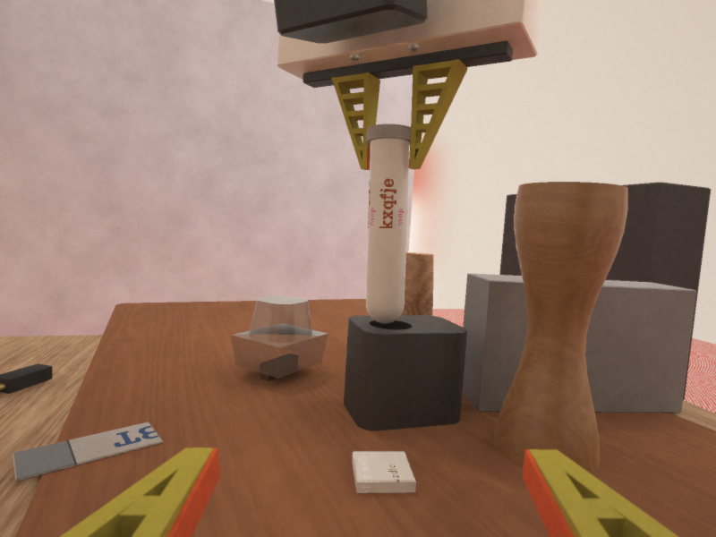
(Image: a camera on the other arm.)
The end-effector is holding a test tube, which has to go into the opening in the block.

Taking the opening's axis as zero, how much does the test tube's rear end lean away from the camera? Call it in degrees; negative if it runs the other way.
1
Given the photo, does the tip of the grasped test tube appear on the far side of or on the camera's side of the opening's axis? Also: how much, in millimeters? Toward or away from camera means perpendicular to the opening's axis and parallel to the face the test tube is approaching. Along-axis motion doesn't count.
Hard to tell from this view: somewhere between 4 mm to the camera's side and 7 mm to the far side. I'd look again from closer, or from another side.
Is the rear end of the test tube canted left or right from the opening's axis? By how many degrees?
2 degrees left
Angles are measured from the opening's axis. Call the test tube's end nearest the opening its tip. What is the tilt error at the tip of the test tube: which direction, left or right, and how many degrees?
Right, 2°
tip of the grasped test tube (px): (384, 322)
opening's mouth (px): (390, 324)
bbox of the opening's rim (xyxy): [369, 319, 412, 329]
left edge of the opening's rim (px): (369, 322)
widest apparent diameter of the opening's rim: 43 px
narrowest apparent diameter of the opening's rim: 9 px
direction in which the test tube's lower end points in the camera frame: [-0.03, 1.00, 0.06]
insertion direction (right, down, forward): [-0.06, 0.99, 0.08]
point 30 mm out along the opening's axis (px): (394, 270)
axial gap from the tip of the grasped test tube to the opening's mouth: 0 mm
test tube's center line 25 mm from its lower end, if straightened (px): (387, 277)
